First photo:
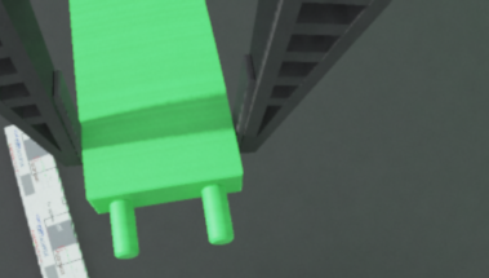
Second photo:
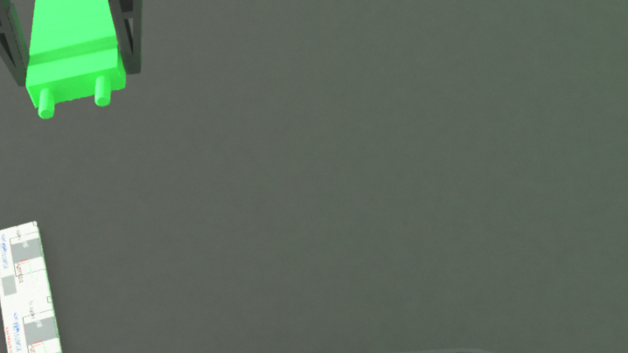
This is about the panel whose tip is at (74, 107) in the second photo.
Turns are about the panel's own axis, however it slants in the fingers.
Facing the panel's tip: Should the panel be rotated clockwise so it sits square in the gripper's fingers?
yes

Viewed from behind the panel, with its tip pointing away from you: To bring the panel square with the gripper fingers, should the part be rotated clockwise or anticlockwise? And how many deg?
anticlockwise, 5°
